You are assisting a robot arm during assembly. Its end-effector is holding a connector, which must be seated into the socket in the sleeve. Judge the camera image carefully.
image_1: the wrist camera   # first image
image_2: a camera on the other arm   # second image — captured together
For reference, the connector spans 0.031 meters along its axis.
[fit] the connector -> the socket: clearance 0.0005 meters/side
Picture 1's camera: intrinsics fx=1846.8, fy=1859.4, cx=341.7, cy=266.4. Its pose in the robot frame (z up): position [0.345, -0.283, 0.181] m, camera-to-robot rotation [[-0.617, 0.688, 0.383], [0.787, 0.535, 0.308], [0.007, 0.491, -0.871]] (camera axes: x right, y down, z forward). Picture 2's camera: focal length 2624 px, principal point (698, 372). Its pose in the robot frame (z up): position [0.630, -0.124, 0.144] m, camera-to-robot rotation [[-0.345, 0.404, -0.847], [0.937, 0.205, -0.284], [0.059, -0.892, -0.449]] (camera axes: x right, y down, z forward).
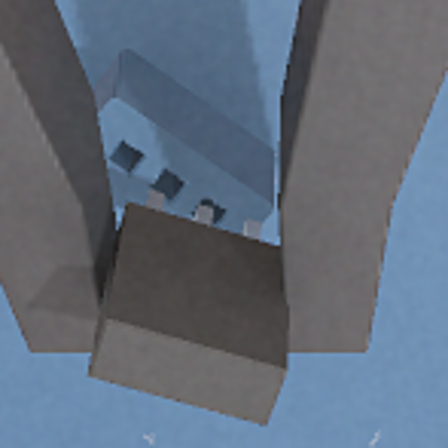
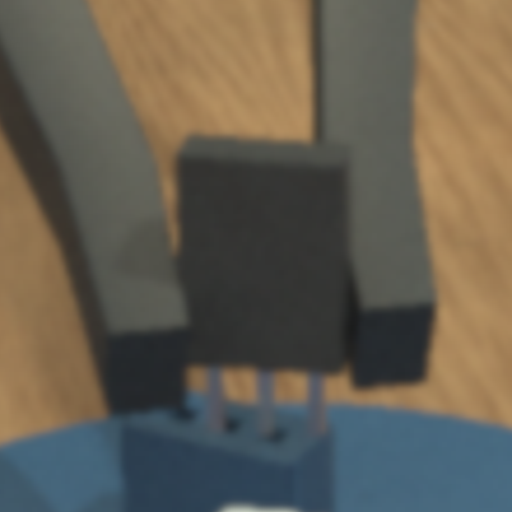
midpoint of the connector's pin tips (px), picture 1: (203, 212)
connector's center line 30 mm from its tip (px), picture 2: (264, 155)
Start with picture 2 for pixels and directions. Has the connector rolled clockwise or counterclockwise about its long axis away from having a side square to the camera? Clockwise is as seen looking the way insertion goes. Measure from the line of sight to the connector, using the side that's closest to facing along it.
clockwise
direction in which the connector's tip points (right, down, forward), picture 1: [-0.02, -0.48, 0.88]
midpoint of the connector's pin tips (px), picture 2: (266, 431)
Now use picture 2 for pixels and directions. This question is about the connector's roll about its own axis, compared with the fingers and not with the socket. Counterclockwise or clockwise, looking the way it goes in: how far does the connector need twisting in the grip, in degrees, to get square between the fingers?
counterclockwise, 19 degrees
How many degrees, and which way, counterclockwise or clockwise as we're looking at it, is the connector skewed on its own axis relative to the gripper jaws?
19 degrees clockwise
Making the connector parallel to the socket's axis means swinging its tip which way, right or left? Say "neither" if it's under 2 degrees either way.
neither
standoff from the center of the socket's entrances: 0.2 mm
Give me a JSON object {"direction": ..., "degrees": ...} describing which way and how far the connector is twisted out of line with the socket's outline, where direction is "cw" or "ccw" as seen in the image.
{"direction": "ccw", "degrees": 19}
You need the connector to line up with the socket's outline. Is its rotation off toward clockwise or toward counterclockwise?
It's off toward counterclockwise.
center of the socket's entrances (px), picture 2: (227, 423)
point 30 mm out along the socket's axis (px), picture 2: (220, 150)
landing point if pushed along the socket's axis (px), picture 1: (204, 211)
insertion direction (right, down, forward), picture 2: [-0.06, 0.89, 0.45]
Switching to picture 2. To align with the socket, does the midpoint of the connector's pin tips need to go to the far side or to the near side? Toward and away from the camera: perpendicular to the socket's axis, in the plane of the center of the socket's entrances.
far side
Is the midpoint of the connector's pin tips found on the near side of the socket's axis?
yes
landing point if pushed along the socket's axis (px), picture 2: (266, 433)
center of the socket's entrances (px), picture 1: (167, 186)
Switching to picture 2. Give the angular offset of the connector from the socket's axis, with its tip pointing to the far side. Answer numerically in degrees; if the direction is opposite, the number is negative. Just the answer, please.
-1
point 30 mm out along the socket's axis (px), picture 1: (141, 346)
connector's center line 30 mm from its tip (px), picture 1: (187, 370)
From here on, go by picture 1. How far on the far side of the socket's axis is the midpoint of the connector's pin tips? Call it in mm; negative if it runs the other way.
2.2
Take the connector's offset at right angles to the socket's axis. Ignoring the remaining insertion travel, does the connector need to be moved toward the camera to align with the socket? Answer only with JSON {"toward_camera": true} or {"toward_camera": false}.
{"toward_camera": true}
